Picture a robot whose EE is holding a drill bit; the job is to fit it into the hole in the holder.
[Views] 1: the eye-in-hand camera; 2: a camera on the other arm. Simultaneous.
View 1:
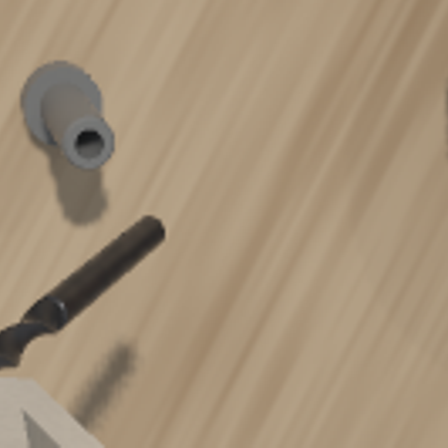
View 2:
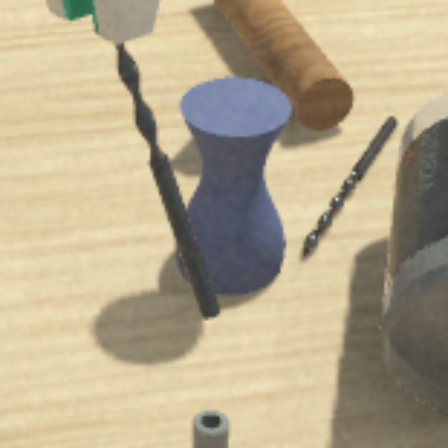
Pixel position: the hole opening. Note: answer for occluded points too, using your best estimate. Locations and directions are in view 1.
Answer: [89, 144]
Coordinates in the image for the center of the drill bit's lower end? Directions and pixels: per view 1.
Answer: [151, 230]
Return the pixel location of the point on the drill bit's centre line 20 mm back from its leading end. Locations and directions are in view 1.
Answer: [80, 289]
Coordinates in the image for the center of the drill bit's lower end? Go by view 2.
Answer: [212, 316]
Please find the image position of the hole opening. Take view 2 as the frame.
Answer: [211, 421]
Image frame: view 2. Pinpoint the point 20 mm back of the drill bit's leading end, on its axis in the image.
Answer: [172, 200]
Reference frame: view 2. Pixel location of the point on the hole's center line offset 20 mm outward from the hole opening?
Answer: [213, 335]
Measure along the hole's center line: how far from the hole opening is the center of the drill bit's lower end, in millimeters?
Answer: 25.7 mm
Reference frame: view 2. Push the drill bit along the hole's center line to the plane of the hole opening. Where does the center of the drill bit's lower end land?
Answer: [209, 429]
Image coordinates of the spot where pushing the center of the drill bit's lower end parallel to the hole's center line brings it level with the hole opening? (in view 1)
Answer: [100, 155]
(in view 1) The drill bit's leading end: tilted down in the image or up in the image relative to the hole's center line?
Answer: down
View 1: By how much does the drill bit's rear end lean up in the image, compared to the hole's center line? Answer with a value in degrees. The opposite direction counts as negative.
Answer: 2
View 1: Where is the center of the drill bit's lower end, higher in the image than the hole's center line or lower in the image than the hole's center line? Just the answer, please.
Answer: lower
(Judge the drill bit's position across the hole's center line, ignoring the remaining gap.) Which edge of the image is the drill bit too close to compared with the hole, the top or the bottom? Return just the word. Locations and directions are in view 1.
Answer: bottom
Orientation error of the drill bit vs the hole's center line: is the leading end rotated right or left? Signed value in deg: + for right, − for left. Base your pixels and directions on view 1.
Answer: 34
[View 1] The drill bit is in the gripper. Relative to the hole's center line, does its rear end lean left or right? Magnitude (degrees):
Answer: 34 degrees left
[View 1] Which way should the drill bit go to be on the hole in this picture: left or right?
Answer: left
